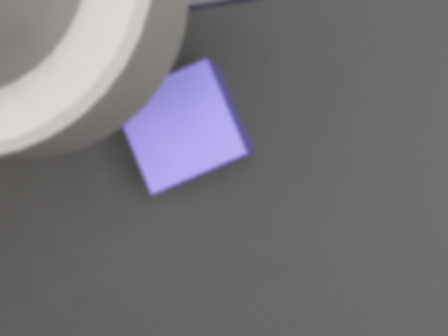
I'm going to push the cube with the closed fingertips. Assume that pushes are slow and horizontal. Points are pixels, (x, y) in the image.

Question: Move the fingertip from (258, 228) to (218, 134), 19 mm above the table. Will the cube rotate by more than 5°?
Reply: Yes
